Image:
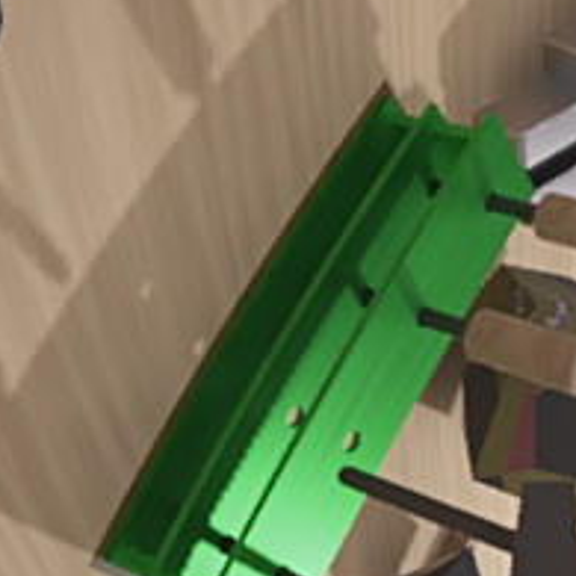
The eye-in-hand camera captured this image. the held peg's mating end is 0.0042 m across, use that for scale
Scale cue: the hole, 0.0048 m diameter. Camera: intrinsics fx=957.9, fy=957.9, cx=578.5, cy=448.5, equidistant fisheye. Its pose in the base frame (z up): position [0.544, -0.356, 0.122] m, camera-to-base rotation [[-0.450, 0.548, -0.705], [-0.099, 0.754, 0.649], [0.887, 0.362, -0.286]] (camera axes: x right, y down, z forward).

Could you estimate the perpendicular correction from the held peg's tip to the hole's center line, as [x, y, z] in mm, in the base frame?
[-10.5, 2.4, 0.8]
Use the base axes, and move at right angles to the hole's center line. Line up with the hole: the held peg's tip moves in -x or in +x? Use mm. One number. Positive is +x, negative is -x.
-10
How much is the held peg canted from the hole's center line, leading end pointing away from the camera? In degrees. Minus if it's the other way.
1
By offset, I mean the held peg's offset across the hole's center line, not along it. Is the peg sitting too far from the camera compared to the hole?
No
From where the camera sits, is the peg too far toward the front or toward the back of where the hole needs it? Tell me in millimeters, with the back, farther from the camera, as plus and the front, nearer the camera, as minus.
-9 mm
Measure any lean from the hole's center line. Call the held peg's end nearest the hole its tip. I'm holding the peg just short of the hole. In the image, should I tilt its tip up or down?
Up
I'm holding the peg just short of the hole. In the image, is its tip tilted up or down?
Down
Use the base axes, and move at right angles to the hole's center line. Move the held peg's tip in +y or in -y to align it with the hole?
+y
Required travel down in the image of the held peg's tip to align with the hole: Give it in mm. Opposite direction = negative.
-6
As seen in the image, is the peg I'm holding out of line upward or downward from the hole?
downward
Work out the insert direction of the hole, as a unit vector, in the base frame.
[-0.06, 0.09, -0.99]
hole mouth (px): (352, 442)
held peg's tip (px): (339, 472)
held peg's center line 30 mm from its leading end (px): (473, 526)
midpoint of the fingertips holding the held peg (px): (550, 529)
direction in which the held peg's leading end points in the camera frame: [-0.87, -0.29, 0.40]
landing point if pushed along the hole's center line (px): (315, 461)
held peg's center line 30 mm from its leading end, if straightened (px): (472, 532)
